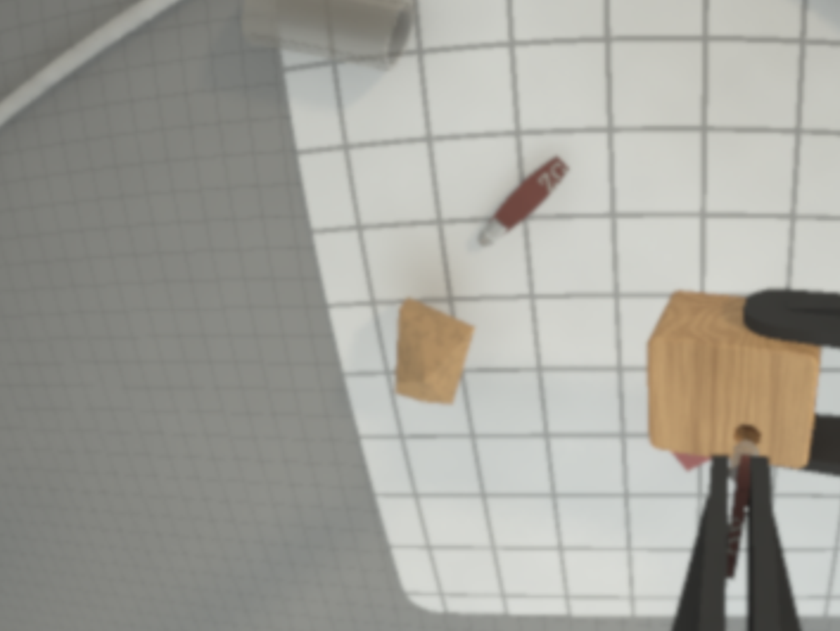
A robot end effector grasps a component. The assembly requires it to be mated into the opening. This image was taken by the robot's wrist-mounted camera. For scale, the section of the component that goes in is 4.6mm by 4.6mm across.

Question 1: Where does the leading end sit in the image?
[746, 446]
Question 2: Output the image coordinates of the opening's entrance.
[747, 435]
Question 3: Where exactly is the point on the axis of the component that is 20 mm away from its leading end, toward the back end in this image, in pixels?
[736, 522]
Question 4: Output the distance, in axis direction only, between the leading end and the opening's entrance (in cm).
0.8
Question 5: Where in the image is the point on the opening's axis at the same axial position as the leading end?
[740, 462]
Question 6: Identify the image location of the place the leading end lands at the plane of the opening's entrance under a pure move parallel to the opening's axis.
[753, 419]
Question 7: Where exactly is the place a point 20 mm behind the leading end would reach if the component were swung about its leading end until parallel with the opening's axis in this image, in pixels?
[727, 522]
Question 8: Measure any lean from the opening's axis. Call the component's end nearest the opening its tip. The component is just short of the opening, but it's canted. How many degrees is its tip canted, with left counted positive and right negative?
+4°
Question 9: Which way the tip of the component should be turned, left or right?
It should be turned to the right.
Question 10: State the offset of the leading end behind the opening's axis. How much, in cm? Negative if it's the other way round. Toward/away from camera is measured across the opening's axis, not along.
-0.4
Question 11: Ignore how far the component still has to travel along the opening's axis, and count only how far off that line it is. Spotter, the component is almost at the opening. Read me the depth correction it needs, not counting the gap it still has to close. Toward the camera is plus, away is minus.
-4 mm
